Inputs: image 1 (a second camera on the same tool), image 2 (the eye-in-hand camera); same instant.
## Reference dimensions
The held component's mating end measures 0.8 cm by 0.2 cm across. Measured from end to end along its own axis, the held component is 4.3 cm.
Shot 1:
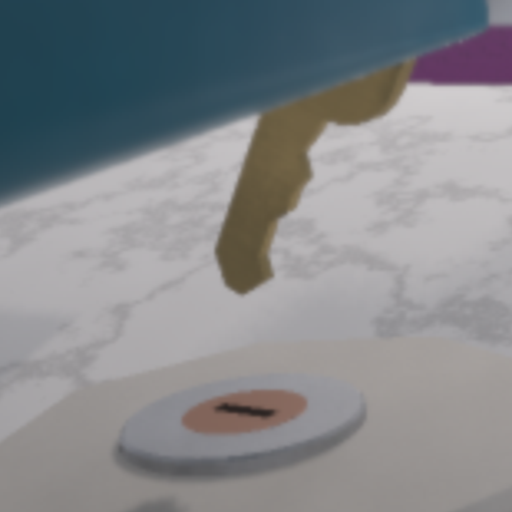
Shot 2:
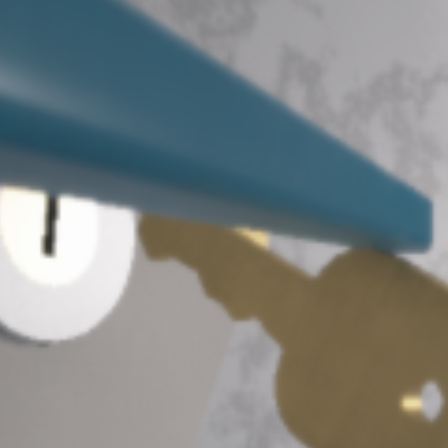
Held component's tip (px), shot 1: [238, 288]
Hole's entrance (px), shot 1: [245, 411]
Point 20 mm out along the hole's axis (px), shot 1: [235, 232]
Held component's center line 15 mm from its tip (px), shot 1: [279, 169]
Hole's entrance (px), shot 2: [50, 221]
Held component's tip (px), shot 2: [147, 220]
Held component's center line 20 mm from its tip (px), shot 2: [282, 307]
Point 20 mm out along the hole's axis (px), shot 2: [199, 213]
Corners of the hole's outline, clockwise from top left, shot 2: [46, 181], [61, 187], [55, 259], [39, 255]
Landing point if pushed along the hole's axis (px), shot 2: [45, 225]
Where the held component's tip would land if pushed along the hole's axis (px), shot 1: [246, 413]

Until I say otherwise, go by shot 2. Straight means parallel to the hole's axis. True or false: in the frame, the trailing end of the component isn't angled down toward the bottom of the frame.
False

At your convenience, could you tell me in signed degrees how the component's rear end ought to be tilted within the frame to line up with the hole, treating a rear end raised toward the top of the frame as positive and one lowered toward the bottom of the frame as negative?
+27°

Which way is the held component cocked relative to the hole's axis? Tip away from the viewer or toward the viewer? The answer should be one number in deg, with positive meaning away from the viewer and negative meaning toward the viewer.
8

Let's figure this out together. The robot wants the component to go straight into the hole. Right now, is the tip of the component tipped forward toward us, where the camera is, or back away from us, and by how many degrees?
Back away from us, 8 degrees.

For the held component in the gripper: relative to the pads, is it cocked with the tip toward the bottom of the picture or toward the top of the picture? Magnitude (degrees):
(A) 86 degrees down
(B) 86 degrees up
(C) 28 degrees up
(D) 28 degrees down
C

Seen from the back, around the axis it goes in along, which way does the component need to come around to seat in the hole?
Clockwise

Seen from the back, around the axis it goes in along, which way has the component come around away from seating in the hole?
Counterclockwise

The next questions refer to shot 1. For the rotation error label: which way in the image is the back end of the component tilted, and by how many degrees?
Right, 20°

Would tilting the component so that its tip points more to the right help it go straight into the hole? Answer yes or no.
yes
